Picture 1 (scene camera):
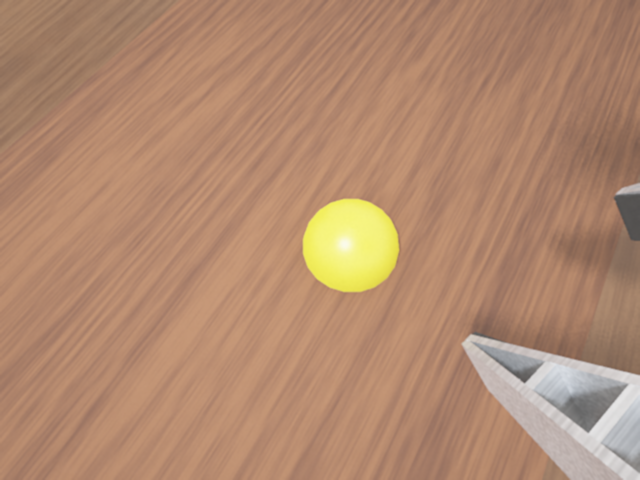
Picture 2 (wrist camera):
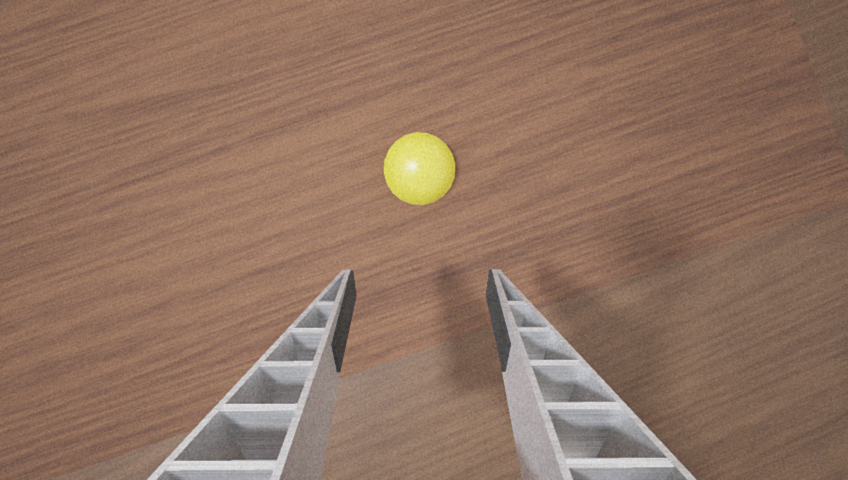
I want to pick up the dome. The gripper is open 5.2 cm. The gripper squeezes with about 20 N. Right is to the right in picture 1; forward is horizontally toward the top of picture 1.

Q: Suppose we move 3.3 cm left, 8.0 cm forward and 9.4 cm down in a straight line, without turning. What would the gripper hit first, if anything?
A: The dome
